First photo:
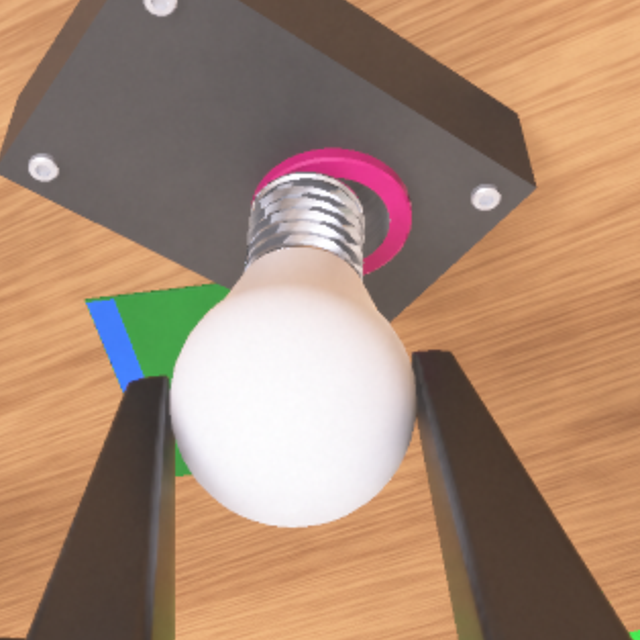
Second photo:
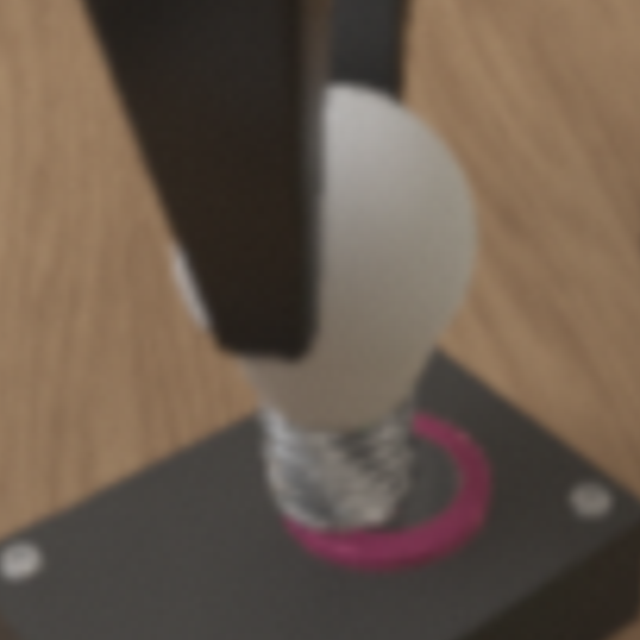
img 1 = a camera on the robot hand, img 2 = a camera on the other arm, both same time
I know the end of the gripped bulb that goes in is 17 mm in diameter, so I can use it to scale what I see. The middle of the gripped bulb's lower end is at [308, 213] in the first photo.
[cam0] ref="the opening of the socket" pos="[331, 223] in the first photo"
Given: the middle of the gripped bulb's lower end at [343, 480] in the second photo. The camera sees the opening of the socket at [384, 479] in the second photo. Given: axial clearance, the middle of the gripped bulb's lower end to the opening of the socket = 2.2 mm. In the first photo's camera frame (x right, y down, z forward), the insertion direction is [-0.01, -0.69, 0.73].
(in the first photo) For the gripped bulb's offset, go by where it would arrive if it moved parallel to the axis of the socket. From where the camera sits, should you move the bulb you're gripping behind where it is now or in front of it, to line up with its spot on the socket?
Behind

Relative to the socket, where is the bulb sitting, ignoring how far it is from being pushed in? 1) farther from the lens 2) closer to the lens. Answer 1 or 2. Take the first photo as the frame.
2

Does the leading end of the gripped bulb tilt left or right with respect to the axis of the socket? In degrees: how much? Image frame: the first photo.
3.4° right

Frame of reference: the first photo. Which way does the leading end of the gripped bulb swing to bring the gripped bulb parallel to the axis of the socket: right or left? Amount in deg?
3.4° left

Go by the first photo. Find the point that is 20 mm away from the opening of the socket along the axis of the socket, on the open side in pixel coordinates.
[334, 317]

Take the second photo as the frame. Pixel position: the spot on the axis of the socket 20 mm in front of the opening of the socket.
[380, 347]

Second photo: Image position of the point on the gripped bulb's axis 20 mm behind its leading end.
[333, 354]

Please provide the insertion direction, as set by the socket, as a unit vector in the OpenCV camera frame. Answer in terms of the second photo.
[0.04, 0.85, 0.52]

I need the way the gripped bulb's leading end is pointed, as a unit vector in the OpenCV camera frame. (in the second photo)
[0.05, 0.82, 0.57]

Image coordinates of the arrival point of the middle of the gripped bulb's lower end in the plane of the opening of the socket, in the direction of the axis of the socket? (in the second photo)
[344, 494]

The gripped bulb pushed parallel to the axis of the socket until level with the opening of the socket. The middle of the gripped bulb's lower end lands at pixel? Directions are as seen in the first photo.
[308, 204]
